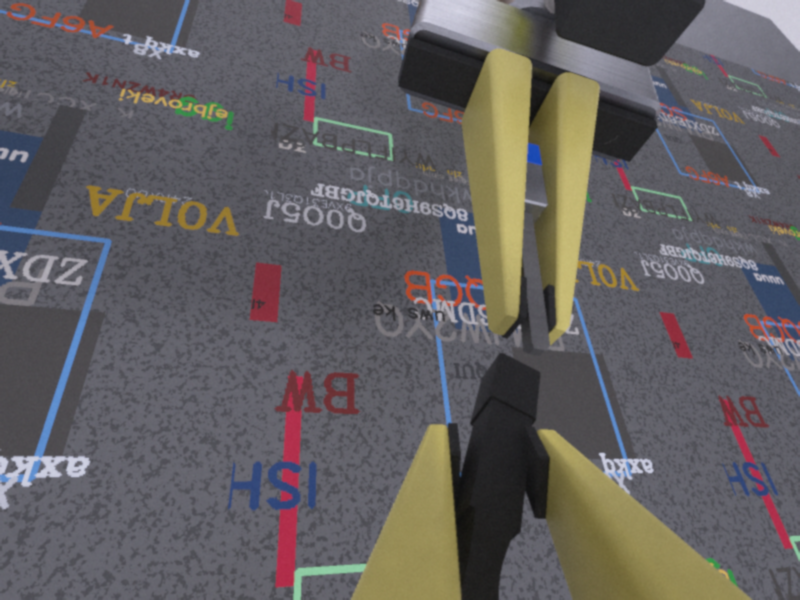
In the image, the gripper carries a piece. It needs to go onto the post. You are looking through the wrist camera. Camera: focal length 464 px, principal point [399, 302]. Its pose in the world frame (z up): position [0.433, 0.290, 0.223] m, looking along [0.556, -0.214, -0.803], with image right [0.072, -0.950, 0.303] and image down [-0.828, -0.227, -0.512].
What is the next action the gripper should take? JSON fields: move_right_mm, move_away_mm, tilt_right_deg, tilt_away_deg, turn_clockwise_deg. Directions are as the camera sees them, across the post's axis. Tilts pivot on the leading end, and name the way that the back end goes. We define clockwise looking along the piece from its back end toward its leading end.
{"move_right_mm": 7.5, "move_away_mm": 3.5, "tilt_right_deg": 8, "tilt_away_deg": 25, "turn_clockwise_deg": -3}

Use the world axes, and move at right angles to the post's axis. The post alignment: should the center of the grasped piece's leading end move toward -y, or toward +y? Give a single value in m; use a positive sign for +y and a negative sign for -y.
-0.0082

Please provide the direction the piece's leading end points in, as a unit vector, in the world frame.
[0.89, -0.35, -0.29]

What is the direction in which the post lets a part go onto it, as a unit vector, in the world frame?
[1.00, 0.00, -0.02]

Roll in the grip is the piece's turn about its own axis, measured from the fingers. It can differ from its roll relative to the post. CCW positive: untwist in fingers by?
+21.9°

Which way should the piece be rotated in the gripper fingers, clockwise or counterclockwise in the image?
Counterclockwise

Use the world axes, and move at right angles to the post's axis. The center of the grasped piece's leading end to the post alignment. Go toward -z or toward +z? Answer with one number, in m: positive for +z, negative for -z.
0.0011

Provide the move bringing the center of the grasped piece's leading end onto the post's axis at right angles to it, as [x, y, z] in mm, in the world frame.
[0.0, -8.2, 1.1]

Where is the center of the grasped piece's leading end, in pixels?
[510, 376]

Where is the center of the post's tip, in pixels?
[536, 352]

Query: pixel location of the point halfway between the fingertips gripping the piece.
[489, 451]

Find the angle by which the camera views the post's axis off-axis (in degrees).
61.2°

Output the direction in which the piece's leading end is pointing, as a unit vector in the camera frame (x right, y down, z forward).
[0.31, -0.51, 0.80]

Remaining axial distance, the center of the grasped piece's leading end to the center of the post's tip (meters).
0.0084 m

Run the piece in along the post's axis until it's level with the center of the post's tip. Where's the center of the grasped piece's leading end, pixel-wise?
[508, 347]

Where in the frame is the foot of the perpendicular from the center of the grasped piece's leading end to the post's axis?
[540, 380]

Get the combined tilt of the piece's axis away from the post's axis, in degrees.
25.9°
